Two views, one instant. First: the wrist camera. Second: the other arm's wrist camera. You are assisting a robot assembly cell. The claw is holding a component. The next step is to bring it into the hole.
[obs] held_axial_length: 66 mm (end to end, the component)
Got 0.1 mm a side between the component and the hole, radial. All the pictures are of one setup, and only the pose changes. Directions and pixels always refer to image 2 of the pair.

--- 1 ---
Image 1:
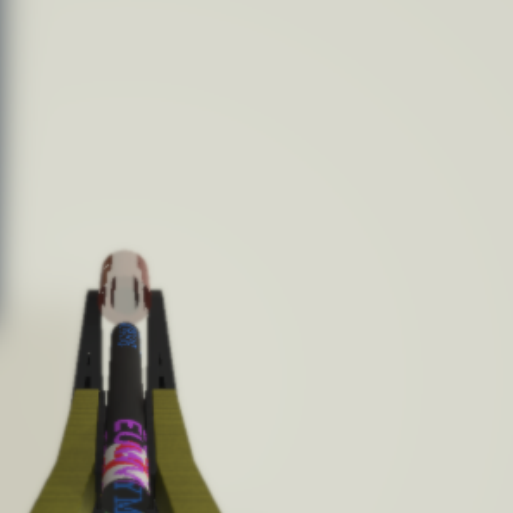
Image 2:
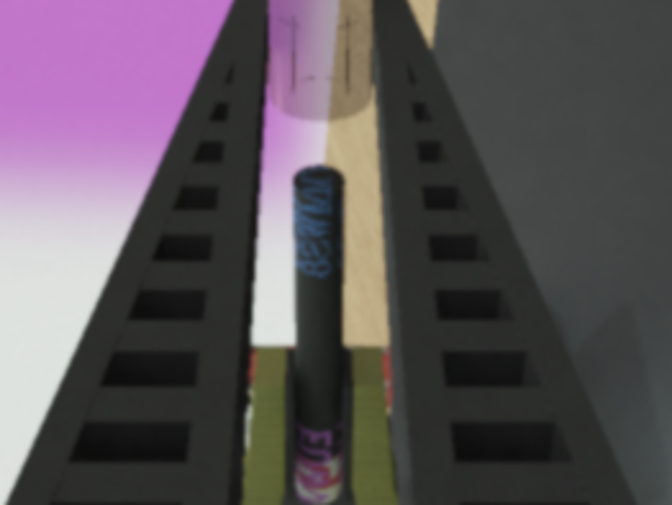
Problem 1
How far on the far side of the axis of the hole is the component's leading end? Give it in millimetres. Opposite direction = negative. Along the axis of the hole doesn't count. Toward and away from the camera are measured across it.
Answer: -5.0
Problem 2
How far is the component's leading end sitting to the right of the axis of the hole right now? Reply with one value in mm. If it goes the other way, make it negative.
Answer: -0.3
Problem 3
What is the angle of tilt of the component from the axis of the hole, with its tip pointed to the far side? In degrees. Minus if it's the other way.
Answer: -2.1
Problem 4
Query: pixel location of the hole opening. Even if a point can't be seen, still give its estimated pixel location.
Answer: [320, 94]

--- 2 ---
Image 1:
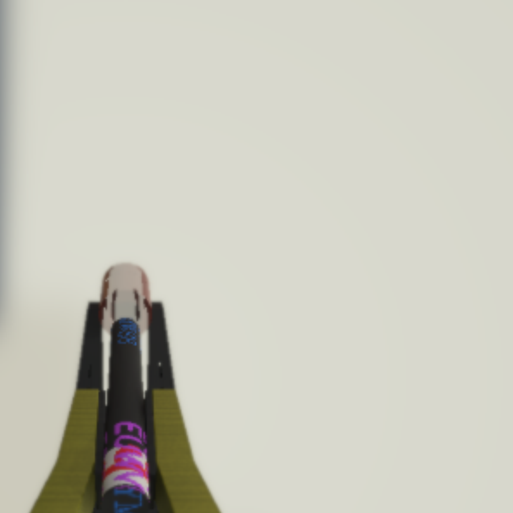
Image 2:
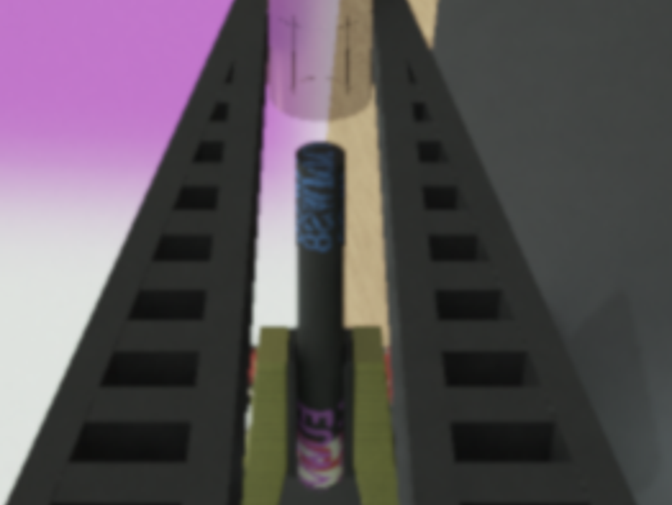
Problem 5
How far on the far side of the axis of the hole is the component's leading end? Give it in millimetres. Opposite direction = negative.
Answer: 0.0
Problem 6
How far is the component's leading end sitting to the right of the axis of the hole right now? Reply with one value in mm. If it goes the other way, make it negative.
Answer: 0.0
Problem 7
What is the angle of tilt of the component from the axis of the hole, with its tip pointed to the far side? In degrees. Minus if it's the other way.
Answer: 0.0
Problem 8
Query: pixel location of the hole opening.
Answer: [320, 94]

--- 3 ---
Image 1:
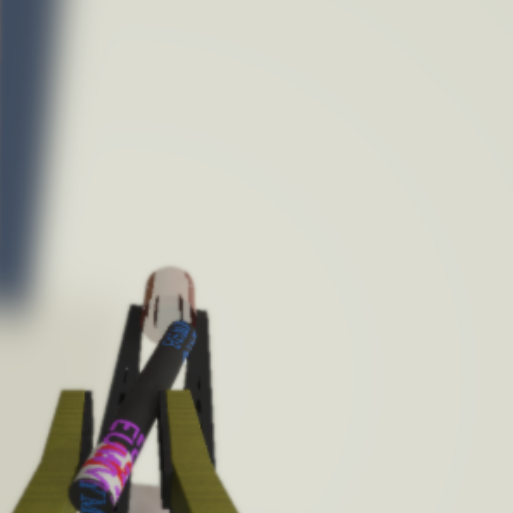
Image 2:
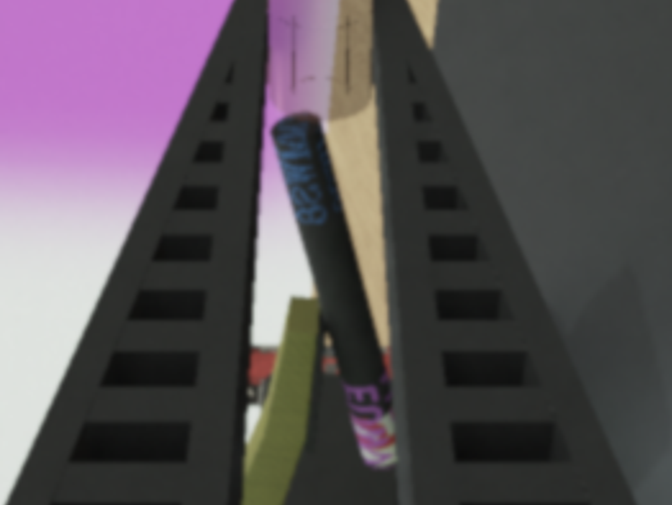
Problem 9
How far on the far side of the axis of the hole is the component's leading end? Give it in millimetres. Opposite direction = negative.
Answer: -1.0
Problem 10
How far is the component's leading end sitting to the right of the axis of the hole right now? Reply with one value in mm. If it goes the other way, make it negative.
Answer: -3.7
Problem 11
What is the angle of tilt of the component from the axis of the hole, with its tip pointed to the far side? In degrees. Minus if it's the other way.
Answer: 0.9
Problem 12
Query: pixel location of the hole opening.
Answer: [320, 94]

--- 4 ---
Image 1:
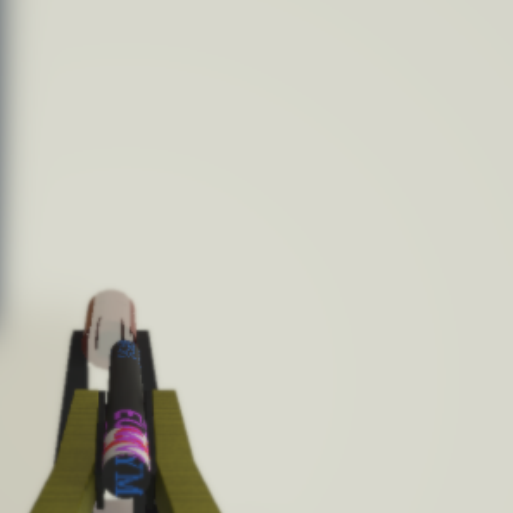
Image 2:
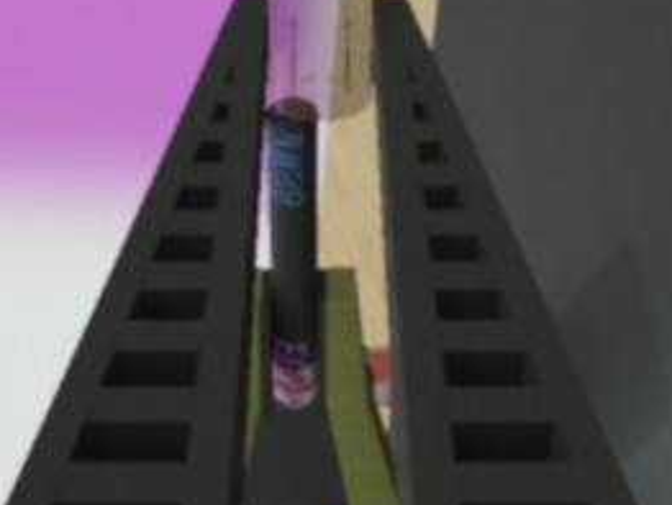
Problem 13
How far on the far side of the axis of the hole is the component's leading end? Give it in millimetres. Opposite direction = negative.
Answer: -0.9
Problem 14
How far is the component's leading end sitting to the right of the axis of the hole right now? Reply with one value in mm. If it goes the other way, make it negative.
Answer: -4.2
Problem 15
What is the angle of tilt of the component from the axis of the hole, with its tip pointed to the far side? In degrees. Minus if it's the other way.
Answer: -9.7
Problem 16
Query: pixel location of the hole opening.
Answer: [320, 94]

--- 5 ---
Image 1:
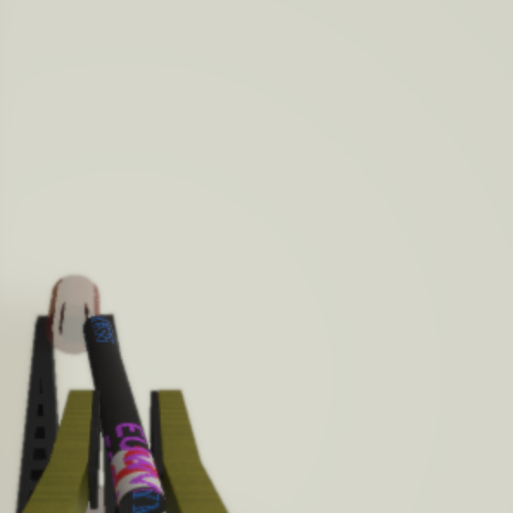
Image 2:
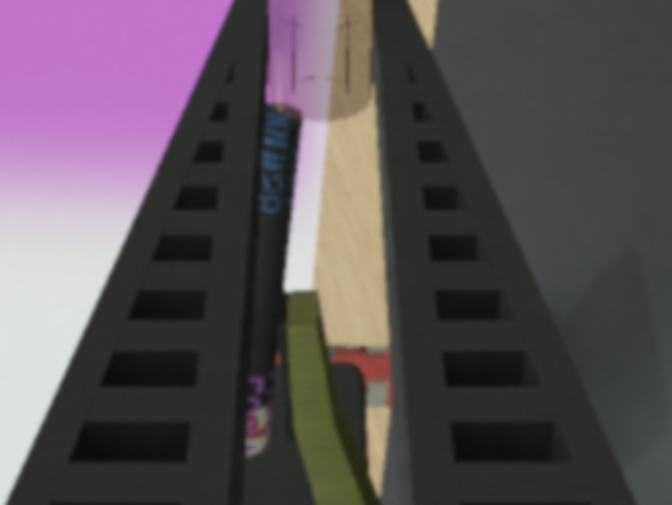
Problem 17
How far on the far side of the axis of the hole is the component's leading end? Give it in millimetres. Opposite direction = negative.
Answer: 3.0
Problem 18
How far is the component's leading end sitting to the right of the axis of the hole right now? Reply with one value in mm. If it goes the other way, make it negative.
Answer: -6.4
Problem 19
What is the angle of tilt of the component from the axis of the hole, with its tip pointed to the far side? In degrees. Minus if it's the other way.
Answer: 0.8
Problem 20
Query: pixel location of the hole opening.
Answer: [320, 94]

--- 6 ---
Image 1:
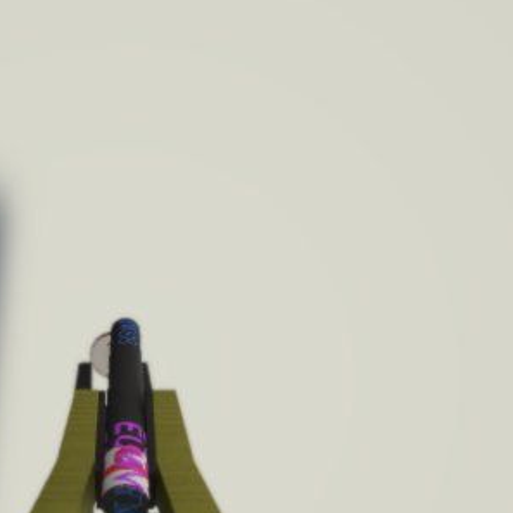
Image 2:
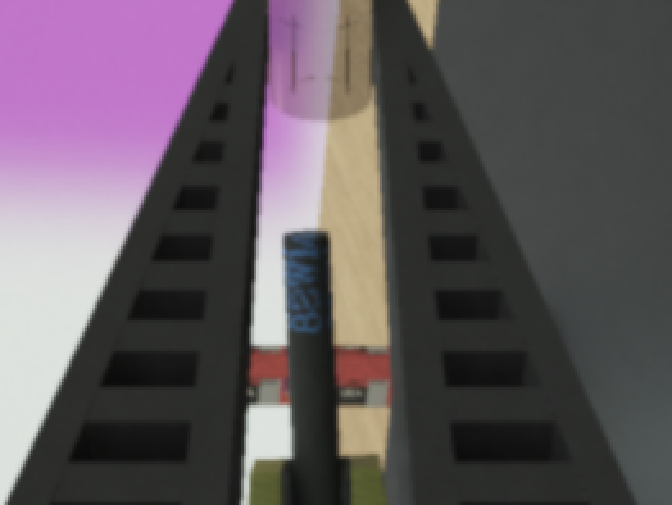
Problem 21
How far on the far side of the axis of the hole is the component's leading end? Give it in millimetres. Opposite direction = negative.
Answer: 5.8
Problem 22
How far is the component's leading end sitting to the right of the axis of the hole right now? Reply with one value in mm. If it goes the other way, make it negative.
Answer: -2.3
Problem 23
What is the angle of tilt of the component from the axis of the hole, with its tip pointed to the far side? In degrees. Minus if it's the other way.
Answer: 28.3
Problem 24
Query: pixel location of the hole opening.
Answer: [320, 94]
